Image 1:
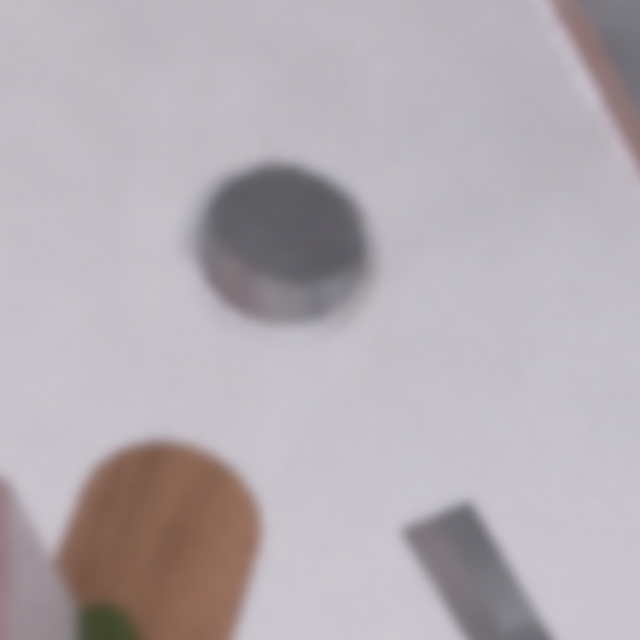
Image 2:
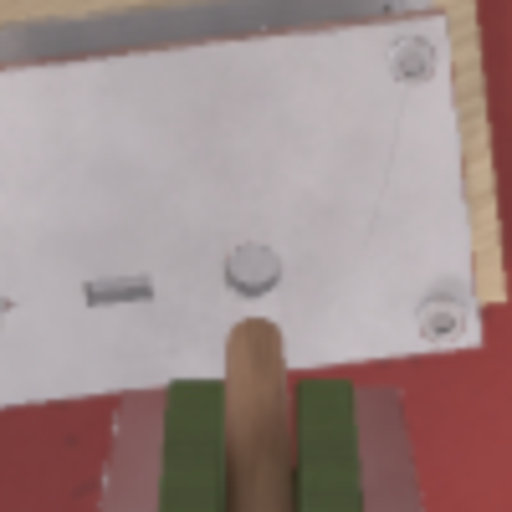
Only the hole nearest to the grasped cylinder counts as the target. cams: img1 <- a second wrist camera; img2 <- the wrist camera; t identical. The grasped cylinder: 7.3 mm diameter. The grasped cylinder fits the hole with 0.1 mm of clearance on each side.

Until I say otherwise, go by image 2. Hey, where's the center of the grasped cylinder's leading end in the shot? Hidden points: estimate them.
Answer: [255, 340]

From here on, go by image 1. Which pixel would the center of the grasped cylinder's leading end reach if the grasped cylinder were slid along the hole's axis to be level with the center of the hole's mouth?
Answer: [256, 254]

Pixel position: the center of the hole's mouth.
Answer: [278, 255]

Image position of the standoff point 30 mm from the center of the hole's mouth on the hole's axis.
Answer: [162, 626]

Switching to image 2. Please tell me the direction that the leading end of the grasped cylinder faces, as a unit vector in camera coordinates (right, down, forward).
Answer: [-0.05, -0.19, 0.98]

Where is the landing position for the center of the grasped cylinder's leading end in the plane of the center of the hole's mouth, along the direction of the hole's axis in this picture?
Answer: [255, 267]

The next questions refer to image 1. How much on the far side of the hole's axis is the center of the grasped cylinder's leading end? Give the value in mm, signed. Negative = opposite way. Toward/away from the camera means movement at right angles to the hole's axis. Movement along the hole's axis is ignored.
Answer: 0

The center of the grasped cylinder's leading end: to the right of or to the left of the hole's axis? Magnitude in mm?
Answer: left, 1 mm

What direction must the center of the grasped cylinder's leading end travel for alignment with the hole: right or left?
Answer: right

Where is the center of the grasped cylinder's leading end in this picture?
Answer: [172, 512]

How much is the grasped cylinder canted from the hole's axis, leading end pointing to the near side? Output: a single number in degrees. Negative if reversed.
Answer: -1

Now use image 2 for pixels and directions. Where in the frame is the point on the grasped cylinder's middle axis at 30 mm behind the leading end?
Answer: [259, 472]

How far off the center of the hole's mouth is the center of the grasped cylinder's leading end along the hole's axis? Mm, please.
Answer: 22 mm

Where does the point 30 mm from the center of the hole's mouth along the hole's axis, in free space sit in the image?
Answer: [252, 378]

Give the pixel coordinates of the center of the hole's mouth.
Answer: [253, 273]

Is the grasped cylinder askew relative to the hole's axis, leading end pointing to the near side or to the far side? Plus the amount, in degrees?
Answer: 0 degrees
